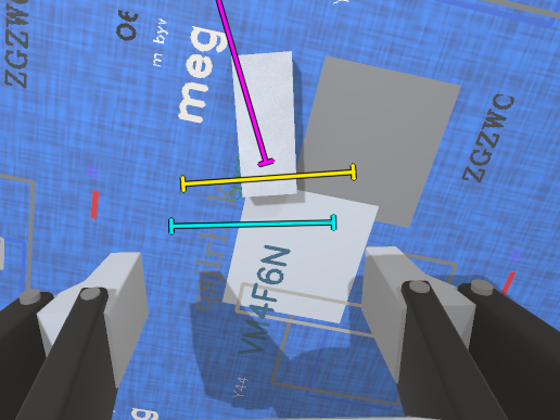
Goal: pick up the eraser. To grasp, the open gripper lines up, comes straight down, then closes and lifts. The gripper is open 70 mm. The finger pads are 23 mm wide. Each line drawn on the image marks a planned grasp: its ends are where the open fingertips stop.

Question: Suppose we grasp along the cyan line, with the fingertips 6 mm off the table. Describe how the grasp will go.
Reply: The fingers miss it, and close on air.
